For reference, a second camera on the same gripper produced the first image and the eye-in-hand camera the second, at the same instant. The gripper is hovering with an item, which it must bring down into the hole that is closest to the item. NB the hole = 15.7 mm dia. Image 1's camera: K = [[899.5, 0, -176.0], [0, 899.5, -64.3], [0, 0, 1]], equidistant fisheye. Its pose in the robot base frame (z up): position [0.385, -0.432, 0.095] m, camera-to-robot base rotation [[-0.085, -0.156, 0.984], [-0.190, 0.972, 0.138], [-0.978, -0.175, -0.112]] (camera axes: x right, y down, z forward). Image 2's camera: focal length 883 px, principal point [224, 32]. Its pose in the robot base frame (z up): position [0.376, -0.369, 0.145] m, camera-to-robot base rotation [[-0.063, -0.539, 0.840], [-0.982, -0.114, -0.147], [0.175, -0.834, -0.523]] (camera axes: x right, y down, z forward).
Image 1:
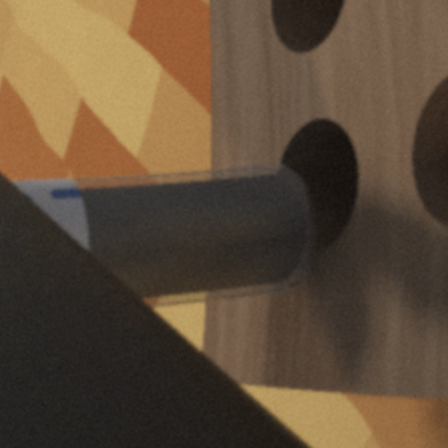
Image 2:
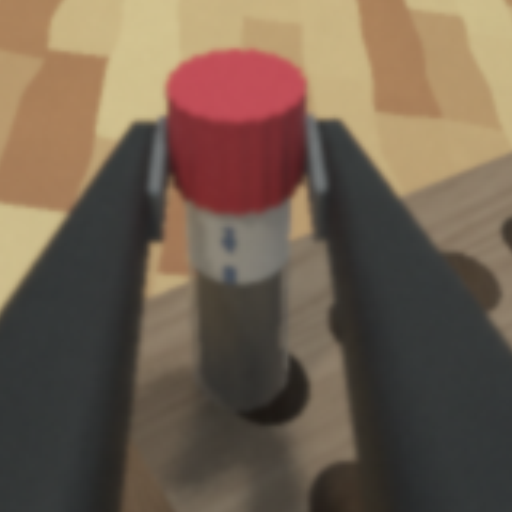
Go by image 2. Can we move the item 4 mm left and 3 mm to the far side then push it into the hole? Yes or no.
No. That move goes the wrong way. Swing the item's rear end 12° right, pivoting on its tip. Move the item 4 mm right and 3 mm to the far side. Then guide it straight in.
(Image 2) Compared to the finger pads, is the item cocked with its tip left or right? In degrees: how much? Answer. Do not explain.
0°
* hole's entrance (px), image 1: [314, 185]
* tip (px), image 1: [287, 226]
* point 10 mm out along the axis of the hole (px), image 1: [247, 180]
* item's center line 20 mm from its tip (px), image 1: [125, 242]
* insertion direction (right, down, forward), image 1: [0.98, 0.18, 0.11]
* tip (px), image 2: [240, 375]
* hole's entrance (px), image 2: [263, 381]
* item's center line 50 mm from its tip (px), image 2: [236, 105]
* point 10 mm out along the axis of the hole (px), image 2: [275, 340]
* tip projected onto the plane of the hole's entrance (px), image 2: [236, 389]
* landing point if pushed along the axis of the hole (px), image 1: [310, 227]
